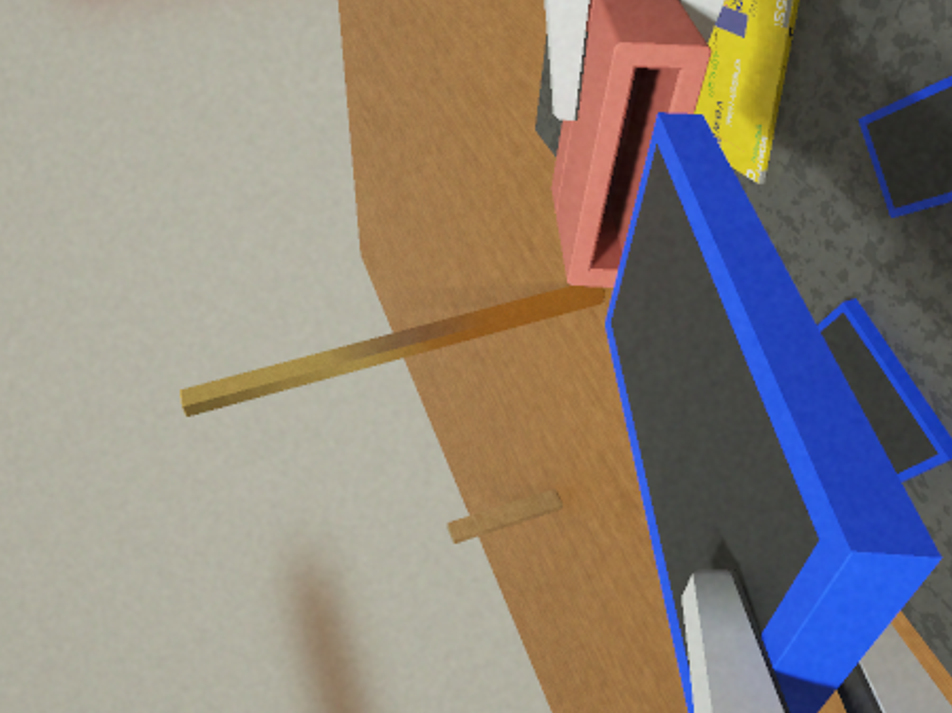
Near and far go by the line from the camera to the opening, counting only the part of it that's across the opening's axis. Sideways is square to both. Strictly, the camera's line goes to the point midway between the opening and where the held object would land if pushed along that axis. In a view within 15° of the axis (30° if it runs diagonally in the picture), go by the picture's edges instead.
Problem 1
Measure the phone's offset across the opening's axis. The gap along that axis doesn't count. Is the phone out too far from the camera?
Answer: No
